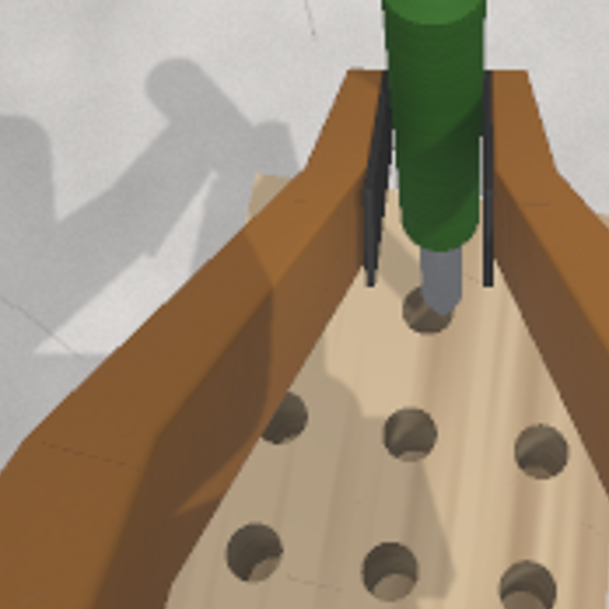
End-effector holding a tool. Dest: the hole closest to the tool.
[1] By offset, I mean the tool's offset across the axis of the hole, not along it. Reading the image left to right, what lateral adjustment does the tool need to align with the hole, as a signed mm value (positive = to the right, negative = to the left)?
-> -2.3 mm
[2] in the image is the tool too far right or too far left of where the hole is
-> too far right
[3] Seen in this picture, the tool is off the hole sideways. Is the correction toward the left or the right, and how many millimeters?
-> Toward the left, 2.3 mm
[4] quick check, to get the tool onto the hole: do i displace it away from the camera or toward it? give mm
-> away from the camera, 1.2 mm
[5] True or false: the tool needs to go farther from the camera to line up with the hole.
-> True
